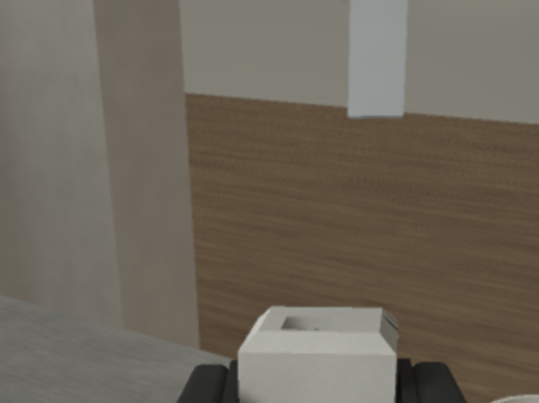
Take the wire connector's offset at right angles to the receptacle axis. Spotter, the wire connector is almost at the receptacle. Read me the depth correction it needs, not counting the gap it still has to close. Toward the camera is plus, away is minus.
-13 mm

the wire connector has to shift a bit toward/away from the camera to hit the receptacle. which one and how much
away, 13 mm

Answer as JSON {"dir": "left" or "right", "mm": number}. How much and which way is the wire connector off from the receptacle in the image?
{"dir": "right", "mm": 8}

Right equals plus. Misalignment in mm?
8 mm

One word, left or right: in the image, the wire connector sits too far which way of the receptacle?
right
